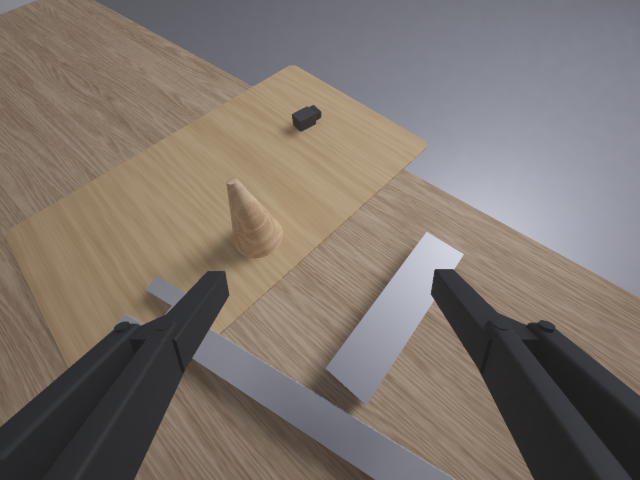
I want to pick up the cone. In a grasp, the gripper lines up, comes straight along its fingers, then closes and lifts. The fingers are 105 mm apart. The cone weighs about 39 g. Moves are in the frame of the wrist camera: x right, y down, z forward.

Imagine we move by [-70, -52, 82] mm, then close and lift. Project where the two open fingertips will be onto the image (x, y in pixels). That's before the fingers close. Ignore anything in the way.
[176, 204] and [304, 202]

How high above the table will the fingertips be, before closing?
60 mm

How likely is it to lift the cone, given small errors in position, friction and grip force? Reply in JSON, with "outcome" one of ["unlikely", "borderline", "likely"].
{"outcome": "likely"}

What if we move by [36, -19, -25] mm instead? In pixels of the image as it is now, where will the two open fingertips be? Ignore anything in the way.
[291, 249] and [544, 246]

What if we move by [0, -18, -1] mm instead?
[226, 248] and [433, 246]

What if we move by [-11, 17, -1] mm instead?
[204, 316] and [410, 316]
